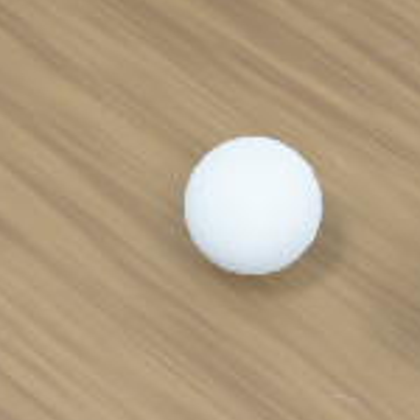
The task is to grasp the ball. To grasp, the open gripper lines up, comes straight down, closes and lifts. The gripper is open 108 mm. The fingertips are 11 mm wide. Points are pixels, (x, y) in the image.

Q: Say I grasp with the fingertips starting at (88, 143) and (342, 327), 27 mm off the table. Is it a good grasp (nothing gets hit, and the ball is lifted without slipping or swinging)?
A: No
